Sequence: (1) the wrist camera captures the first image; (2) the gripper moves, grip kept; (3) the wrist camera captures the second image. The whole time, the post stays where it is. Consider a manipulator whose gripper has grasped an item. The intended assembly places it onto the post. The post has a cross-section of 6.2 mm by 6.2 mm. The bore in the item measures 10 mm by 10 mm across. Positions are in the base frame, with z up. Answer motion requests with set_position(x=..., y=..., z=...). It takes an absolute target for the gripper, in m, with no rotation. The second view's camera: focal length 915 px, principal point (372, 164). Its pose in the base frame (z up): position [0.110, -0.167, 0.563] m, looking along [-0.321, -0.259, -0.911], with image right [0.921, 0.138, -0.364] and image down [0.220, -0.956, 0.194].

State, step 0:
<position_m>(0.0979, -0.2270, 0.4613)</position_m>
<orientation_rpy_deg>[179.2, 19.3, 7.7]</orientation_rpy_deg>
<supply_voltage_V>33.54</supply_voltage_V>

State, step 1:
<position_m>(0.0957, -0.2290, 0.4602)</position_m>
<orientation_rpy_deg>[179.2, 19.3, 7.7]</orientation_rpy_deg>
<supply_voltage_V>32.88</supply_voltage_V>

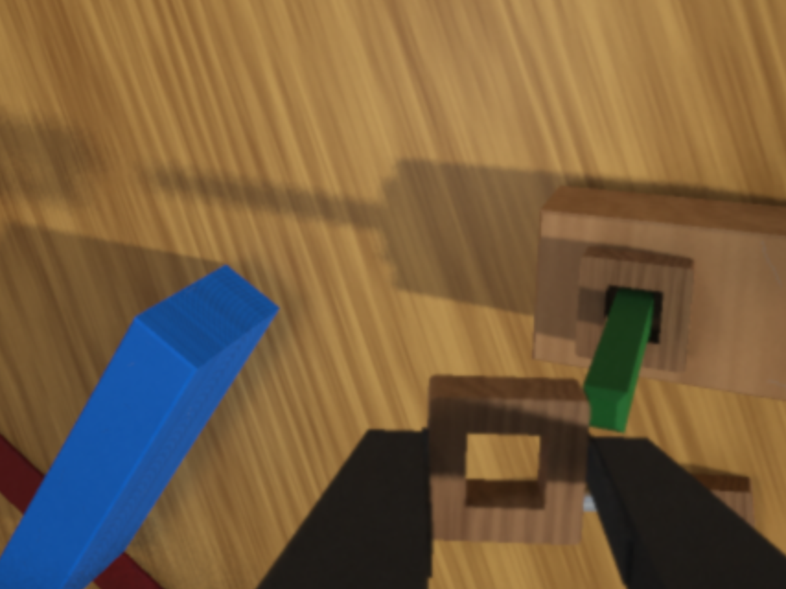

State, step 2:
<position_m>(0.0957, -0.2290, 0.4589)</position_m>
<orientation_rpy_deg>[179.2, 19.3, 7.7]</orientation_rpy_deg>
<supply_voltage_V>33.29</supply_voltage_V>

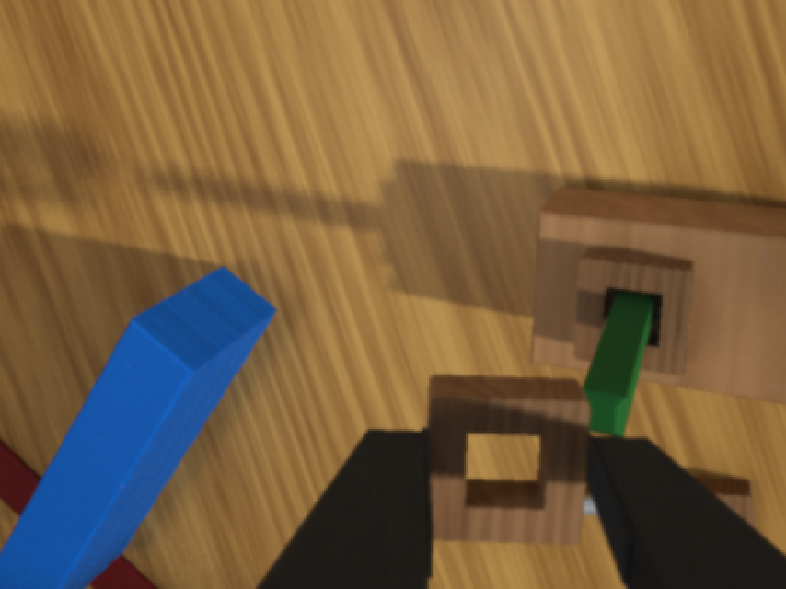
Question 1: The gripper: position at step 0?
(0.0979, -0.2270, 0.4613)
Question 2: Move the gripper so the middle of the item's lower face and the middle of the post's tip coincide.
set_position(x=0.1068, y=-0.2267, z=0.4476)
